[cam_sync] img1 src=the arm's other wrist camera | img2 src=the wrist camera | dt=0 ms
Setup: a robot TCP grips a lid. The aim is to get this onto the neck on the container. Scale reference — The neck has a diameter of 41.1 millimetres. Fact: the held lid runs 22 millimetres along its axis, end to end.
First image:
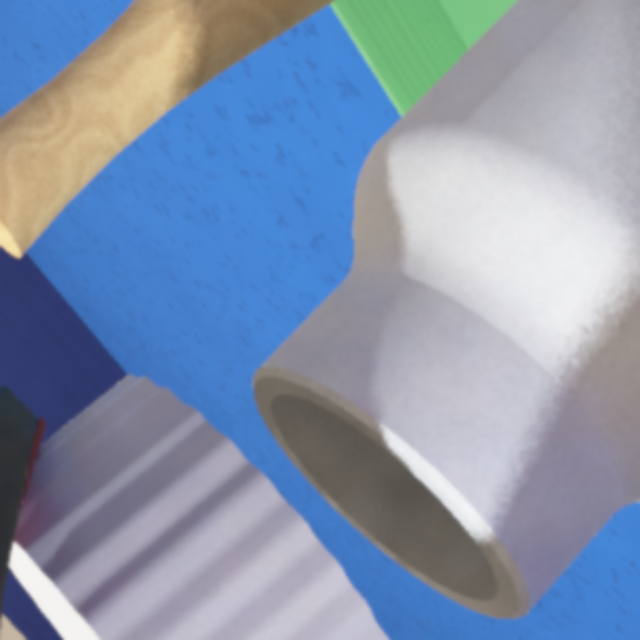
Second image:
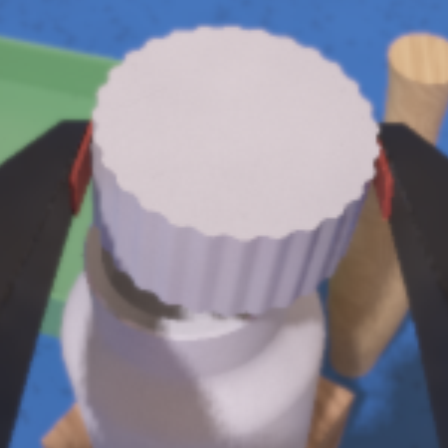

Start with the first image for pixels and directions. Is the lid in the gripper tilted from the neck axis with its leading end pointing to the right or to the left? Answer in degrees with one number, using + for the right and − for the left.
6
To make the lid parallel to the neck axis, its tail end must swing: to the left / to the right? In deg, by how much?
Right, 6°
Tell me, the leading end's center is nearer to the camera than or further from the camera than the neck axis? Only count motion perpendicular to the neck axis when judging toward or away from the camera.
Nearer
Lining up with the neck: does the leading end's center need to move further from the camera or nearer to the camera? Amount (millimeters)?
Further, 2.6 mm
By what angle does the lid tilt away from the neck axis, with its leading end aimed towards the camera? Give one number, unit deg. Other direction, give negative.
-2
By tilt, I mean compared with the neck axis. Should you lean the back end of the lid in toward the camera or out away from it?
away
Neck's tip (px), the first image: (380, 498)
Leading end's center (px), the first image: (258, 543)
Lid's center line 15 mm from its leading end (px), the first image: (157, 629)
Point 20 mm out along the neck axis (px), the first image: (263, 625)
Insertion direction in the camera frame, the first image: [0.69, -0.70, 0.19]
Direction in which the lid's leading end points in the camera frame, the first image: [0.77, -0.61, 0.20]
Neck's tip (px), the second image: (187, 246)
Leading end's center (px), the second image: (223, 204)
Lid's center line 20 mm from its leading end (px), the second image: (236, 131)
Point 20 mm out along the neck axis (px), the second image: (183, 183)
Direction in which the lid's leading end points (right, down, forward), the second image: [-0.10, 0.77, 0.63]
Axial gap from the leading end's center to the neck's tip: 14.0 mm
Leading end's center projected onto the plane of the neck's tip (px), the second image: (223, 247)
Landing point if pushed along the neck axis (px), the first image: (340, 455)
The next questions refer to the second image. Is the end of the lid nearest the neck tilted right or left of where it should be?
left
